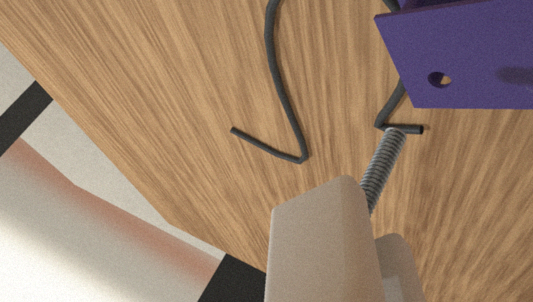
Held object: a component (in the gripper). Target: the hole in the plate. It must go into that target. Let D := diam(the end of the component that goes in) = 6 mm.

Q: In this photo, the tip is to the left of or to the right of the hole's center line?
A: Left

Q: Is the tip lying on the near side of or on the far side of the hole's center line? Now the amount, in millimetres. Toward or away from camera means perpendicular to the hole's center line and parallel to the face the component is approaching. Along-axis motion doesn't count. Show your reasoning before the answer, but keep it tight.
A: Tip at x=396, y=133, hole at x=439, y=80
Gap along the axis ≈ 24.3 mm
Pushed straight in, it lands at x=427, y=68
Its miss has a component of 7.1 px to the near side
Scale that way ≈ 2.46 px/mm
Offset = 7.1 / 2.46 = 2.9 mm
So: 2.9 mm to the near side
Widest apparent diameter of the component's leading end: 23 px
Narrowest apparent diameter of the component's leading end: 12 px
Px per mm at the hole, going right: 3.7
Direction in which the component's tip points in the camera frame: [0.48, -0.78, 0.40]
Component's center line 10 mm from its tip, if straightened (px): x=381, y=164
